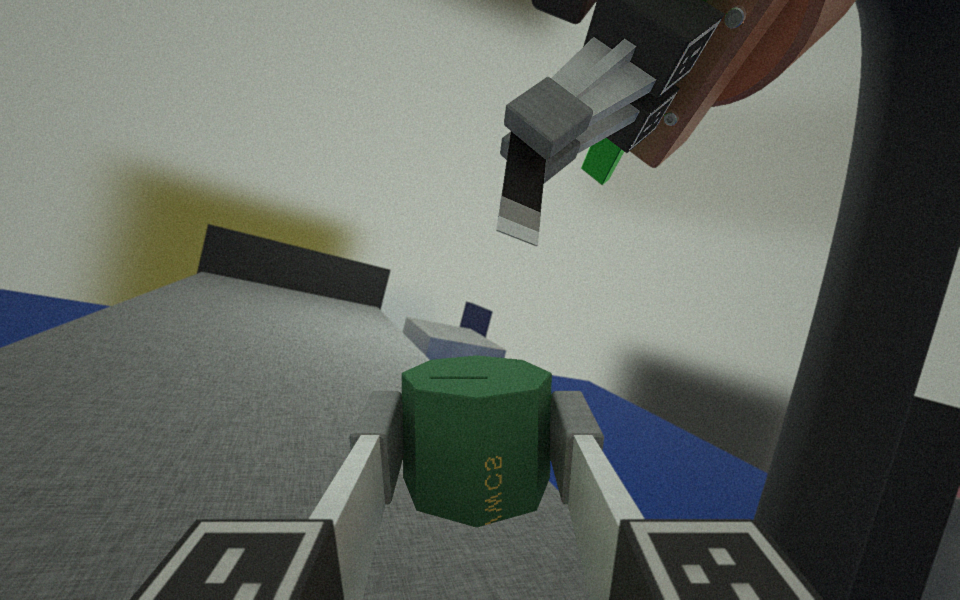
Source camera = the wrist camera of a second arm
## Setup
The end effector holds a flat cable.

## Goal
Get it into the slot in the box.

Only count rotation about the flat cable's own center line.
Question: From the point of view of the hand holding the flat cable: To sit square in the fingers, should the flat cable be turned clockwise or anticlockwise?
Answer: Clockwise
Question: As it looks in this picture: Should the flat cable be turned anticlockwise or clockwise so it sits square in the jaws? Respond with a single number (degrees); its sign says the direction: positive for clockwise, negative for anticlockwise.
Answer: -23.5
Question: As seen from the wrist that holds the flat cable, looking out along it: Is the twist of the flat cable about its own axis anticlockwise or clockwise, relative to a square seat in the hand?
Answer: Anticlockwise
